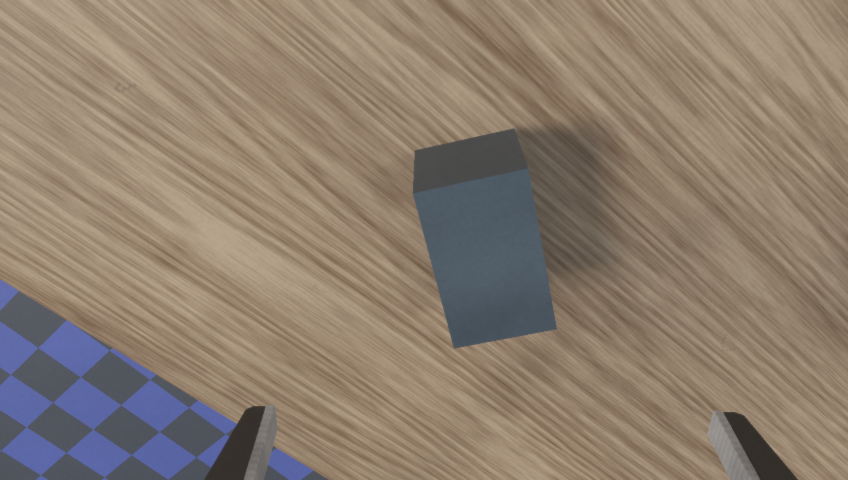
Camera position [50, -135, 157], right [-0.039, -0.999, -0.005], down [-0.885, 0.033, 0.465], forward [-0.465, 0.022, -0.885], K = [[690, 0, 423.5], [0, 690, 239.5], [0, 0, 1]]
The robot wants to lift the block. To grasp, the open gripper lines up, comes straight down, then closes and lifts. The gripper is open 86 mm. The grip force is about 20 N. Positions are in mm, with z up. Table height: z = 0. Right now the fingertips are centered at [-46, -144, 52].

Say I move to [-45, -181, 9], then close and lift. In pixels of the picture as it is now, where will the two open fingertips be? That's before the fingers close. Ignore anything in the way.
[453, 291] and [796, 295]

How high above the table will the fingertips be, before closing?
9 mm

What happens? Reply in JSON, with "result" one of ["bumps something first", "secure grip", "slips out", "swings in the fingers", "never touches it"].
{"result": "bumps something first"}

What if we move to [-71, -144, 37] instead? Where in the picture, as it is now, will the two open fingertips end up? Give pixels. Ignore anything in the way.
[304, 455] and [670, 459]

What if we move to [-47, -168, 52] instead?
[394, 418] and [827, 424]

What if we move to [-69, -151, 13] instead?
[340, 379] and [665, 383]

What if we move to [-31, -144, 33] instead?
[284, 302] and [687, 307]

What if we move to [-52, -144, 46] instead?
[286, 416] and [694, 421]
